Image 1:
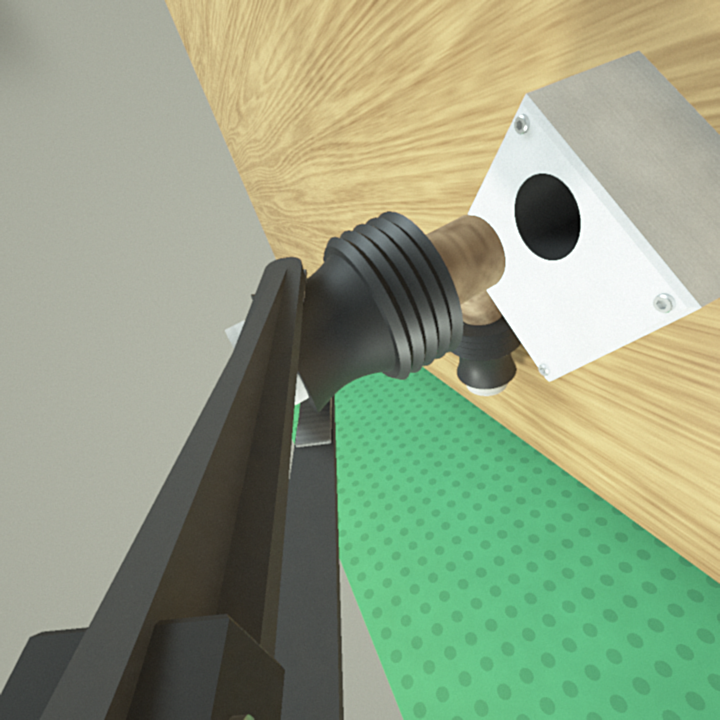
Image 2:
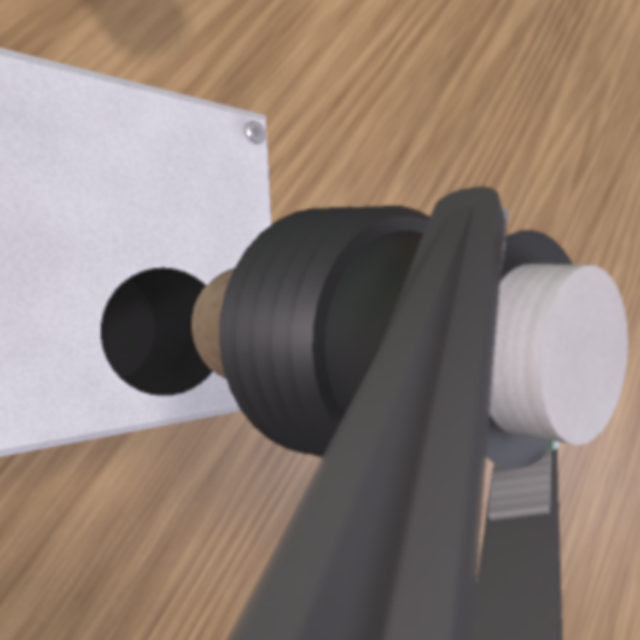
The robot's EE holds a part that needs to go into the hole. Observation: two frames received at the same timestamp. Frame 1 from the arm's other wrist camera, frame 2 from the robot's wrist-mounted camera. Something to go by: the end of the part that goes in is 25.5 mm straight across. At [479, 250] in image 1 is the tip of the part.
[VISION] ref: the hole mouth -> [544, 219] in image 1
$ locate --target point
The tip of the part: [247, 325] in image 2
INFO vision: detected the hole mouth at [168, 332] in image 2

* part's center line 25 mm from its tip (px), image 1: [418, 283]
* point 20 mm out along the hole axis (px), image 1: [496, 241]
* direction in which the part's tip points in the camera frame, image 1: [0.85, -0.48, 0.21]
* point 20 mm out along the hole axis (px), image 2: [228, 336]
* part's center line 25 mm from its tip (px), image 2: [328, 332]
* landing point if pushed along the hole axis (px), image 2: [170, 320]
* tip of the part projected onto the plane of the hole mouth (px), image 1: [539, 222]
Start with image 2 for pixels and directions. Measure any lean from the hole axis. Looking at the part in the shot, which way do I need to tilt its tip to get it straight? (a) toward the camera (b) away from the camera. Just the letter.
a
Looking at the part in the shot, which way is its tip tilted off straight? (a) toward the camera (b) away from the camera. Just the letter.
b
